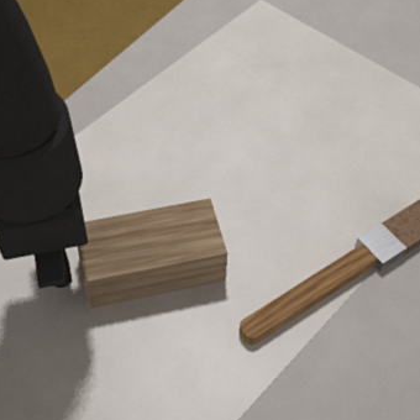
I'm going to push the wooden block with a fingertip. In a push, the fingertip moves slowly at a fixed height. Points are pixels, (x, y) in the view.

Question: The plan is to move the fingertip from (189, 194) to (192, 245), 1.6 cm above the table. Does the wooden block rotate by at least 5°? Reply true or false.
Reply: true
